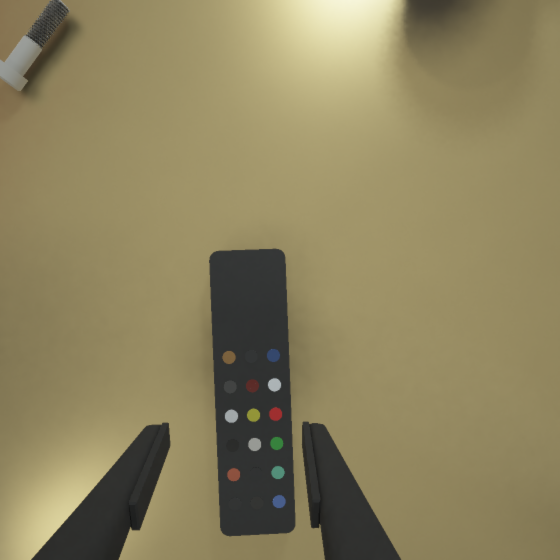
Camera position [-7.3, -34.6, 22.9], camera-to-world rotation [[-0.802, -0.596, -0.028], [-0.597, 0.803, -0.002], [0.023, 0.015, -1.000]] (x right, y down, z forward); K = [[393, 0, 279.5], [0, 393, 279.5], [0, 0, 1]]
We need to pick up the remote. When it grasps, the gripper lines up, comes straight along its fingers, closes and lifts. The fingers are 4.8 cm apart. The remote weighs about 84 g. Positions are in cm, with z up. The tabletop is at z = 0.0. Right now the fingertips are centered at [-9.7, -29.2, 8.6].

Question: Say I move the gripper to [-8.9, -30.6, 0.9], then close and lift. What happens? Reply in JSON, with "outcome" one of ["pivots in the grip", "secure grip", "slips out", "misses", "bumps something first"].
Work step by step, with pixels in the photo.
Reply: Open fingertips: [208, 349] and [294, 349]
Their height above the table: 0.9 cm
Way in: clear.
The fingers overlap it by 0.9 cm from their tips.
Width at the pads: 4.1 cm
Once gripped, the pads press on it head-on.
Weight: about 84 g
Center of mass: [253, 388]
The pads can hold that.
Answer: {"outcome": "secure grip"}

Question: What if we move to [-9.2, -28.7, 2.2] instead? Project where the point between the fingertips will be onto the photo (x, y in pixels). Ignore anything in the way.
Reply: [233, 385]
